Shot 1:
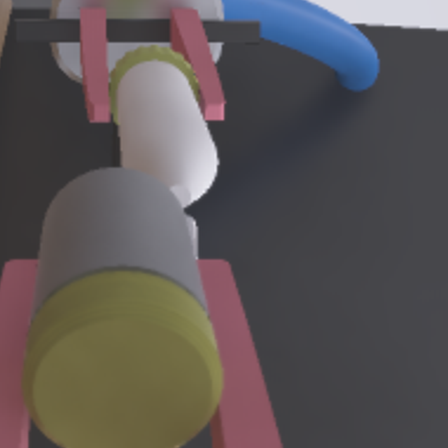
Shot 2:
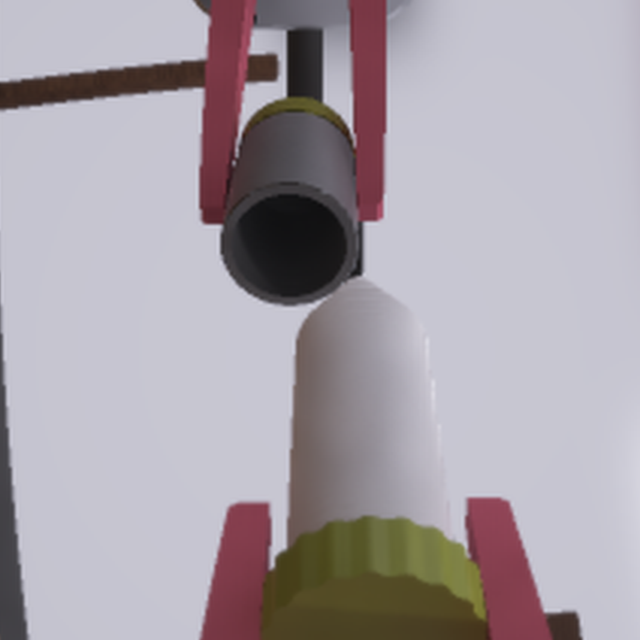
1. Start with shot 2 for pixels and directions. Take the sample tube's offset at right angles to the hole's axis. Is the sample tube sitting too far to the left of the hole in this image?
No
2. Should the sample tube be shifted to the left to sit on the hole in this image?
Yes
